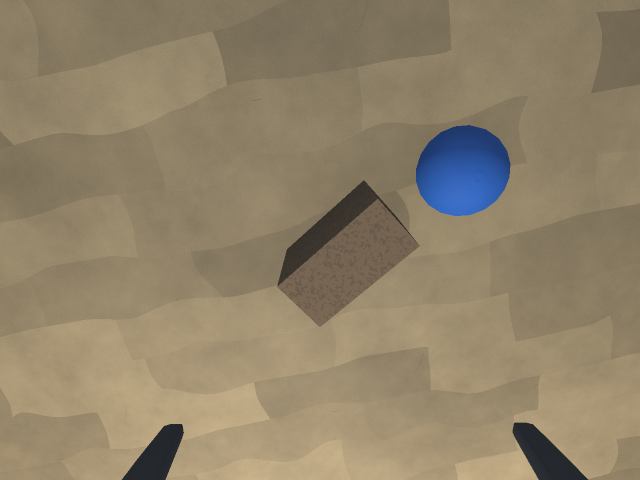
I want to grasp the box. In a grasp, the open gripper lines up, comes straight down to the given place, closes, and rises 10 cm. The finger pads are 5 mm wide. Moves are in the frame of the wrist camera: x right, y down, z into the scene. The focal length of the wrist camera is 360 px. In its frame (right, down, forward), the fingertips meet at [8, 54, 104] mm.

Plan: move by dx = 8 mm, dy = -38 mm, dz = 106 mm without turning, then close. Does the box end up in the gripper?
Yes.

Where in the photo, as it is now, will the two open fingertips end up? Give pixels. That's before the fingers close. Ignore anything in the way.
[266, 268] and [428, 268]

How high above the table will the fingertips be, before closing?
60 mm
